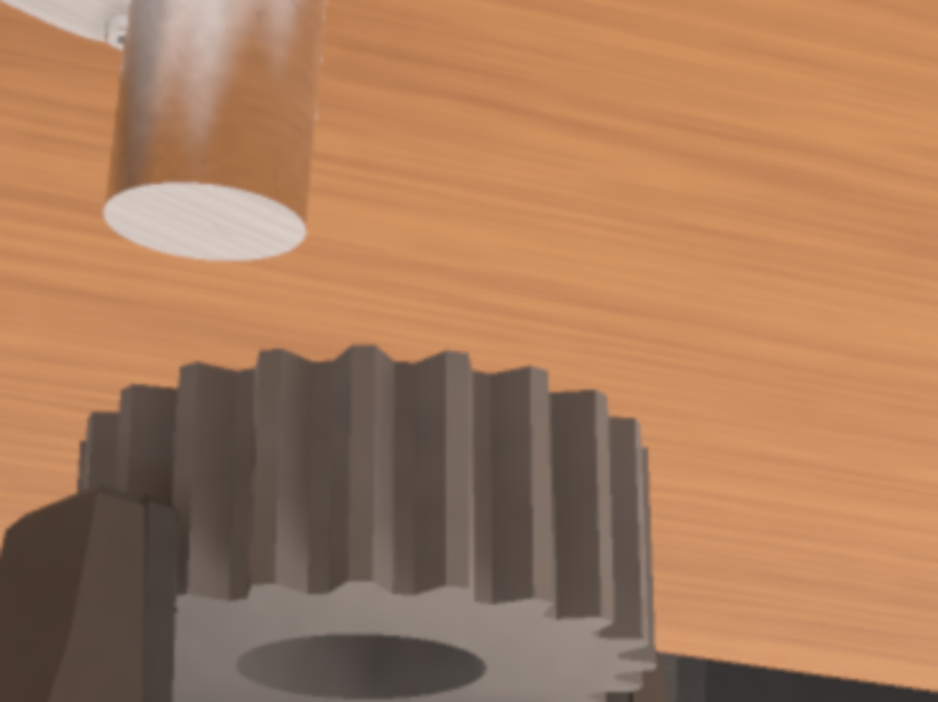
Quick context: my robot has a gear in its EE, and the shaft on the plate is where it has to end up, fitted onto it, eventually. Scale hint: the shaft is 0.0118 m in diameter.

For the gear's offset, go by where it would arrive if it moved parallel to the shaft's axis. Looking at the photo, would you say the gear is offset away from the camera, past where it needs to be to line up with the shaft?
No

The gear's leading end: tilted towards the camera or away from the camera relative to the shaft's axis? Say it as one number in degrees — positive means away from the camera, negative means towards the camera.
4

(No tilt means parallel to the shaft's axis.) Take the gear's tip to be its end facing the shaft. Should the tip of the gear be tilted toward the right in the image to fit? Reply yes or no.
yes

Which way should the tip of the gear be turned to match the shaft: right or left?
Right
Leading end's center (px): x=363, y=455
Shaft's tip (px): x=204, y=223
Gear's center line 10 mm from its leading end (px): x=361, y=642
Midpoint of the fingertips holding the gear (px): x=361, y=585
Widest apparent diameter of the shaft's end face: 203 px
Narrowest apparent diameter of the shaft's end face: 75 px
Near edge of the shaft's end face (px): x=204, y=184
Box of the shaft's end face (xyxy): [103, 183, 305, 260]
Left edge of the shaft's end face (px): x=103, y=213
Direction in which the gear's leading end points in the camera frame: [0.01, -0.93, 0.38]
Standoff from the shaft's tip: 16.3 mm
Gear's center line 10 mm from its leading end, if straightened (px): x=349, y=645
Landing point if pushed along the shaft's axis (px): x=386, y=166
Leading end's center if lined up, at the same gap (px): x=176, y=492
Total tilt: 5 degrees
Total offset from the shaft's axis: 14.6 mm
